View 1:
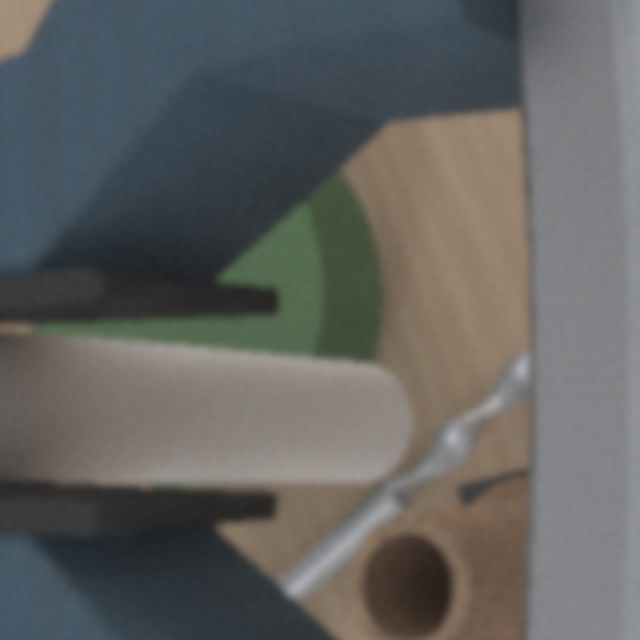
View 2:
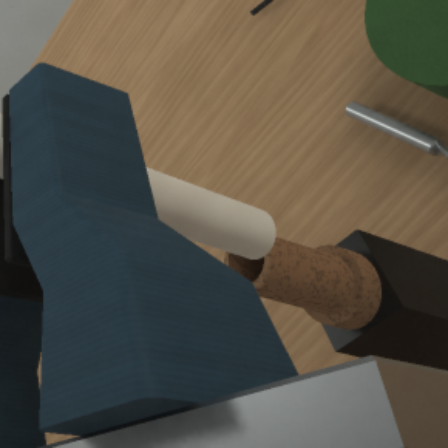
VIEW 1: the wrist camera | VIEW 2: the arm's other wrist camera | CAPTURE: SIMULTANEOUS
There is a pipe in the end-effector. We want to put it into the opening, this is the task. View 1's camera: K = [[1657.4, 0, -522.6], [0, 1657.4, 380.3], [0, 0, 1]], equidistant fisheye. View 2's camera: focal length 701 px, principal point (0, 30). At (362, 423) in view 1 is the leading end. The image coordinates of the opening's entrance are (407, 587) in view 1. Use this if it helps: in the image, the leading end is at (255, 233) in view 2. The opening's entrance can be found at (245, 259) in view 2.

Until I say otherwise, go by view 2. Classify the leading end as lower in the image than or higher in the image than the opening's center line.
higher

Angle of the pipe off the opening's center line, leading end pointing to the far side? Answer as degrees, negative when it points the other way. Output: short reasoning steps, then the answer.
If it were straight, the pipe would be seen about 44° from end-on
It's seen about 42° from end-on
Its tail end leans 44 - 42 = 2° to the near side, so its leading end points to the far side
Final answer: 2

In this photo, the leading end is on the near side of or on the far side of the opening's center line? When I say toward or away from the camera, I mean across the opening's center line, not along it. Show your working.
View 2: leading end at (255, 233), opening at (245, 259)
View 1: leading end at (362, 423), opening at (407, 587)
Let g be the gap along the axis, d the offset away from view 2's camera, and s the offset downward in view 2
s ≈ -5.1 mm
In view 2 it looks -0.7 mm out along the axis: 0.69 g + 0.72 d + 0.02 s = -0.7
In view 1 it looks -13.0 mm across the axis (down is positive): 0.7 d + 0.71 s = -13.0
Solving: g = 13.1 mm, d = -13.4 mm
Final answer: near side
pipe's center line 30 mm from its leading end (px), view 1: (126, 412)
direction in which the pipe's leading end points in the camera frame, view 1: [0.88, 0.04, 0.48]
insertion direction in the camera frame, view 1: [0.88, 0.00, 0.48]
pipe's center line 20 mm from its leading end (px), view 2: (172, 205)
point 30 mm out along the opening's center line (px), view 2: (128, 225)
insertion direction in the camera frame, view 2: [0.86, 0.34, 0.39]
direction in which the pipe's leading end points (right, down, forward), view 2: [0.84, 0.36, 0.41]
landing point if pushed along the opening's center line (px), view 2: (304, 249)
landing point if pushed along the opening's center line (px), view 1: (438, 420)

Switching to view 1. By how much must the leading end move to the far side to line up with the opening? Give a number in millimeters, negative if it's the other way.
4.6

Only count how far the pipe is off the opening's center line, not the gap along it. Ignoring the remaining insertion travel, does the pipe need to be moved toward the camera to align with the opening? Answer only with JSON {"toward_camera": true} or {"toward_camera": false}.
{"toward_camera": false}

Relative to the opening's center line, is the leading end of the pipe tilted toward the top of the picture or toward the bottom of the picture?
down

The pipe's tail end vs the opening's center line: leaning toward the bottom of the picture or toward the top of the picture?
up
